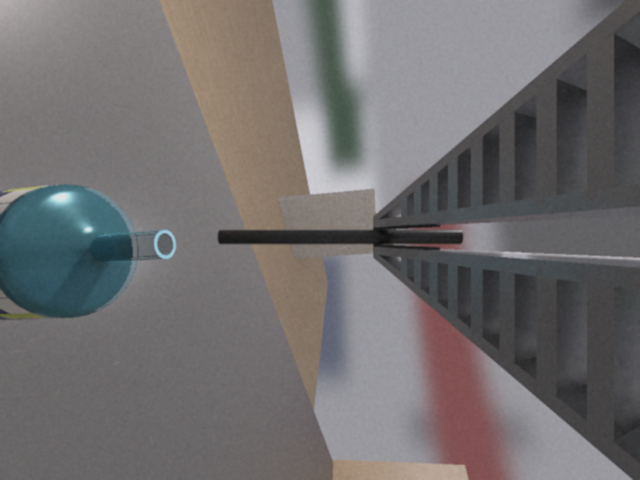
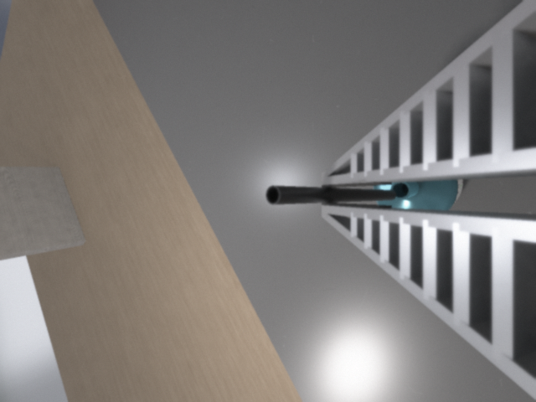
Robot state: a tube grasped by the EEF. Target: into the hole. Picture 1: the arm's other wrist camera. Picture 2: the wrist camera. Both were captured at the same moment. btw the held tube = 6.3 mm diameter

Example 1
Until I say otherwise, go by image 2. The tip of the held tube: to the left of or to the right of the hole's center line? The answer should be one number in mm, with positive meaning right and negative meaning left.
0.1
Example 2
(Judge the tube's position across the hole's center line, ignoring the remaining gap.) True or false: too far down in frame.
True
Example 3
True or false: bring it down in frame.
False
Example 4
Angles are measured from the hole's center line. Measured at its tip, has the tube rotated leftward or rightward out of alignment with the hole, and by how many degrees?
Rightward, 7.0°
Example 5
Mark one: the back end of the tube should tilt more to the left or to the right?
right
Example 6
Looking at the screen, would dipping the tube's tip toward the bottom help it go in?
No
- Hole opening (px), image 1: (165, 244)
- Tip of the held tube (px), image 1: (220, 237)
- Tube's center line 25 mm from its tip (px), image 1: (278, 237)
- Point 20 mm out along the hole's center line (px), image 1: (207, 241)
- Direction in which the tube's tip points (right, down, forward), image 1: [-1.00, 0.00, 0.02]
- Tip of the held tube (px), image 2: (390, 195)
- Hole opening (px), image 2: (400, 190)
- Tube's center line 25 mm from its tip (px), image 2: (372, 195)
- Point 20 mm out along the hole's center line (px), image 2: (393, 192)
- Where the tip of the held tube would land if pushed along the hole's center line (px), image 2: (400, 192)
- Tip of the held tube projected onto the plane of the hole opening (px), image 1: (165, 241)
